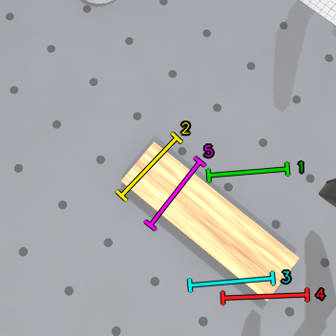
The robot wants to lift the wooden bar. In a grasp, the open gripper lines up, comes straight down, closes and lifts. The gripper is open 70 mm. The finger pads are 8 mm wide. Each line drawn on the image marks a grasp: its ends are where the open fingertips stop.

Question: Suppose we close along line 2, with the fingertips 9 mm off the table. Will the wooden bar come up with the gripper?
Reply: Yes
